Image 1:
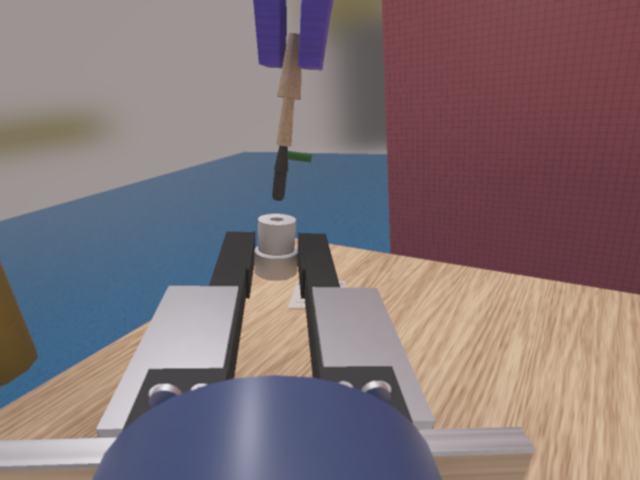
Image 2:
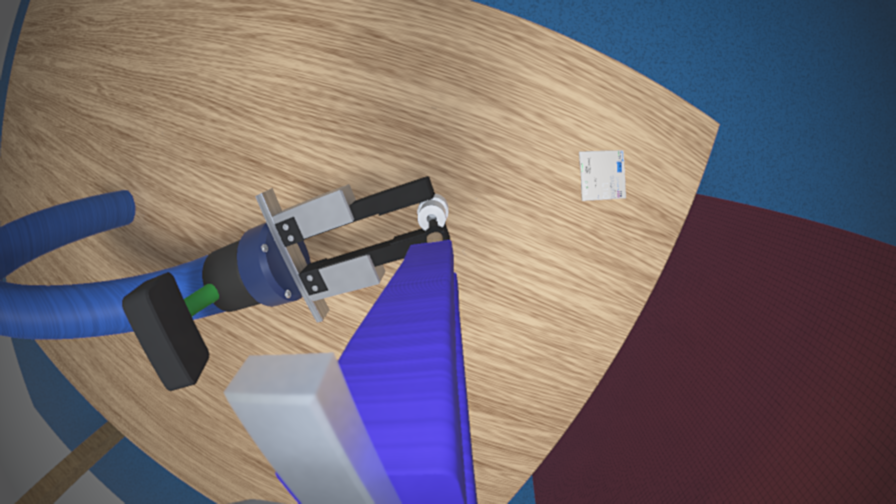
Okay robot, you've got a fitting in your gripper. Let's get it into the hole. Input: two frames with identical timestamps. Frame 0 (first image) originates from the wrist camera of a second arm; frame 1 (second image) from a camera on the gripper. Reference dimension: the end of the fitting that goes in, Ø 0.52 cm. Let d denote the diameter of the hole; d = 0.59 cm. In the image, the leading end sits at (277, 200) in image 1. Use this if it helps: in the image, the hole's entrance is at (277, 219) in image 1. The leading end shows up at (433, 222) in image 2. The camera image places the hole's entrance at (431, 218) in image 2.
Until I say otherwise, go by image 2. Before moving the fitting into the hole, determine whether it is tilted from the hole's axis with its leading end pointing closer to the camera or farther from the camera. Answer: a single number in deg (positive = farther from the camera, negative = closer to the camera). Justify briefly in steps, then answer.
Leading end at (433, 222)
20 mm back along its center line: (434, 237)
If it were straight, that would be at (431, 234)
The difference has a component of 1.8 px farther from the camera
At about 1.93 px/mm, that's 1.8 / 1.93 = 0.9 mm
Its tail end leans asin(0.9 / 20) = 3° that way, so its leading end points closer to the camera
Final answer: -3

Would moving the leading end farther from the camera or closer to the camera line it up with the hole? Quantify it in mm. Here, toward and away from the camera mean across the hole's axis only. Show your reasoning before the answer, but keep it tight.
Image 2: leading end at (433, 222), hole at (431, 218)
Image 1: leading end at (277, 200), hole at (277, 219)
Let g be the gap along the axis, d the offset away from image 2's camera, and s the offset to the right in image 2
s ≈ 1.2 mm
In image 2 it looks 1.8 mm out along the axis: 0.29 g + 0.96 d - 0.01 s = 1.8
In image 1 it looks 7.8 mm out along the axis: 0.96 g - 0.14 d + 0.25 s = 7.8
Solving: g = 7.7 mm, d = -0.5 mm
Final answer: 0.5 mm farther

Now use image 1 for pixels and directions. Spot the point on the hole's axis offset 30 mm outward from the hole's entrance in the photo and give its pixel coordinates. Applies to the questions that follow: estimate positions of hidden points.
(278, 145)

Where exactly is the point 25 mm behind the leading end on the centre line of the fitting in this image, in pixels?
(284, 137)

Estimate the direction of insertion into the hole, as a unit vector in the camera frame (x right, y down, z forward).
[-0.05, 0.94, 0.33]

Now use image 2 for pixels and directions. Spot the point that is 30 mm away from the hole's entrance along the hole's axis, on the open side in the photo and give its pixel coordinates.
(428, 236)

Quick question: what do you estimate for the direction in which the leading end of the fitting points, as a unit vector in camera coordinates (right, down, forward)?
[-0.07, -0.43, 0.90]

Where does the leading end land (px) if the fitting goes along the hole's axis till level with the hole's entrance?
(433, 218)

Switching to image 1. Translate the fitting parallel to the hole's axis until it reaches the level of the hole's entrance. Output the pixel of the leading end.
(277, 218)

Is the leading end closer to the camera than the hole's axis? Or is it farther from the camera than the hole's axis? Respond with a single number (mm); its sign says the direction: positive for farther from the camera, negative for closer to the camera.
1.3

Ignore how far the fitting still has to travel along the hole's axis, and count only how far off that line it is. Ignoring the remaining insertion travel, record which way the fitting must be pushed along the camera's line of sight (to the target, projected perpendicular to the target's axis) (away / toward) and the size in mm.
Toward, 1.3 mm
